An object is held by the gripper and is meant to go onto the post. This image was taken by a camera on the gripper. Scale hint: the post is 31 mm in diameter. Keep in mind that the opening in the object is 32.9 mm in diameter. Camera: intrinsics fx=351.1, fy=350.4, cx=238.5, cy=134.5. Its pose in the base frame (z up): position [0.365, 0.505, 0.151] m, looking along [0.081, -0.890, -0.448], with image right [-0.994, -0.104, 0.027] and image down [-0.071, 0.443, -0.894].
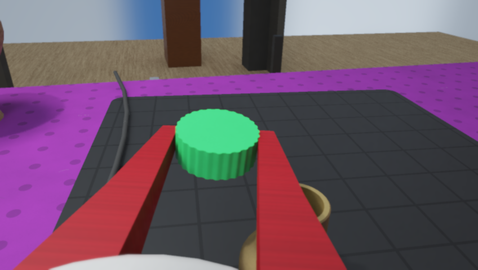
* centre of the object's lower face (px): (216, 154)
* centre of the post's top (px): (294, 202)
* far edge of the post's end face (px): (291, 182)
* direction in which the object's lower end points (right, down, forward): [-0.10, 0.84, 0.54]
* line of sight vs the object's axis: 54 deg
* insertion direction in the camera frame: [-0.03, 0.89, 0.45]
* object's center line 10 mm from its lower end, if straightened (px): (215, 135)
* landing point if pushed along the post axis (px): (216, 172)

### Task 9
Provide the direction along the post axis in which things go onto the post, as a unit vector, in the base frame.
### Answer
[0.00, 0.00, -1.00]

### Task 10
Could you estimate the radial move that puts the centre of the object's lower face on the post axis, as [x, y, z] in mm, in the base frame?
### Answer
[-36.8, 17.8, 0.0]

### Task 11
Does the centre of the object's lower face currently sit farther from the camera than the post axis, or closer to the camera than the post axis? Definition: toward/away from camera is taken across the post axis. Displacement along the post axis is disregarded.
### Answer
farther

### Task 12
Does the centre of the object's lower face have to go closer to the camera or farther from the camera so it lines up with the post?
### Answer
closer

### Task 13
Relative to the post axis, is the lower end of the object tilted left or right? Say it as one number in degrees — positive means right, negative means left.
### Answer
-5

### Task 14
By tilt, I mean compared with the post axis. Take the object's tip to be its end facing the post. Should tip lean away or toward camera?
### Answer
toward

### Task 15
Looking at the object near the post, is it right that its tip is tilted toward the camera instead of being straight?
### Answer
No

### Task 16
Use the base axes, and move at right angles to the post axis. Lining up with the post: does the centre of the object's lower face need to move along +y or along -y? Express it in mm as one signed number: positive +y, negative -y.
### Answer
17.8
